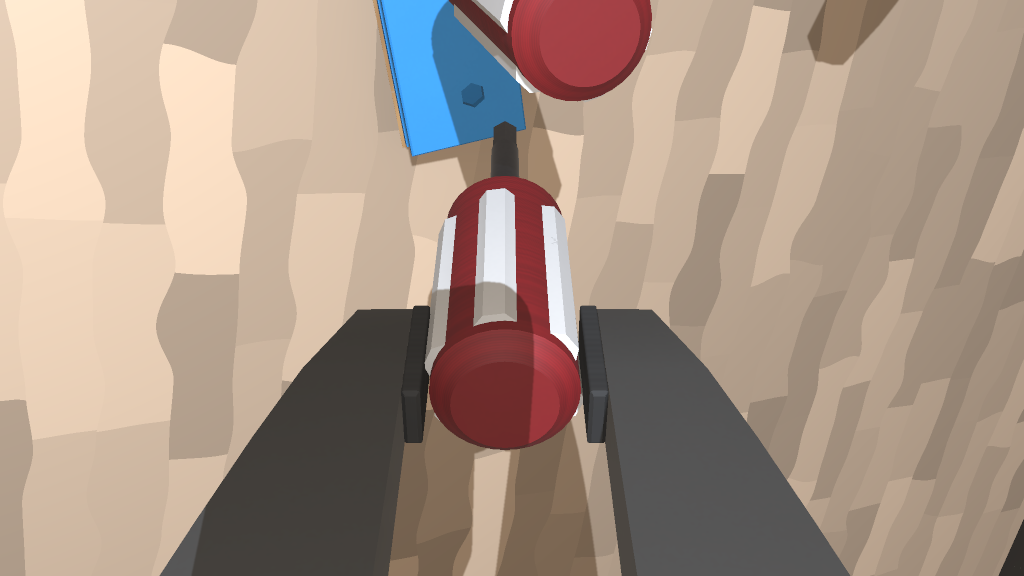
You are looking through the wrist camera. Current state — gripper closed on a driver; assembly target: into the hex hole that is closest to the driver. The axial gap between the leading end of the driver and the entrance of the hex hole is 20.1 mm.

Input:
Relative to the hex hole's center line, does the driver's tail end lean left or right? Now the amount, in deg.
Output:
16° left
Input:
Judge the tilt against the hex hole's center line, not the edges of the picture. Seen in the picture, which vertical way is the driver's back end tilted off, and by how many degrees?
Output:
Down, 2°
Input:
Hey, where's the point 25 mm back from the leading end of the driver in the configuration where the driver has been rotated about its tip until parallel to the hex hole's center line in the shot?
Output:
(541, 177)
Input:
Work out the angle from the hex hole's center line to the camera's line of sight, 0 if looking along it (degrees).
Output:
23
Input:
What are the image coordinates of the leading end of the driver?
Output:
(504, 132)
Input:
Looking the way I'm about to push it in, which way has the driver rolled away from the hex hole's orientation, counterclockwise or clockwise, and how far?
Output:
Clockwise, 8°.
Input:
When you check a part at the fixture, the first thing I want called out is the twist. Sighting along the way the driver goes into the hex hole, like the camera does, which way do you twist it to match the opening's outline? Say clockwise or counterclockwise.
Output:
counterclockwise
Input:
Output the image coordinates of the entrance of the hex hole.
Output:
(473, 95)
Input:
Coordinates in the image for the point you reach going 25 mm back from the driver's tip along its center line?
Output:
(504, 184)
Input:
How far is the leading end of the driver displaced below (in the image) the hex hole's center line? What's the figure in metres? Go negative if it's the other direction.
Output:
0.0018
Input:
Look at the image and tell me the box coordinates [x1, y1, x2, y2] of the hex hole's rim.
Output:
[461, 83, 484, 107]
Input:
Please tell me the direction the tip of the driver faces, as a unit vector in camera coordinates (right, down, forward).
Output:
[0.00, -0.53, 0.85]
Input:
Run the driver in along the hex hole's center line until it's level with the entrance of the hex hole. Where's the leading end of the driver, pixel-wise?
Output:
(480, 102)
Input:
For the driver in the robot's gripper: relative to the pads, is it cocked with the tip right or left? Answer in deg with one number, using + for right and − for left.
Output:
0
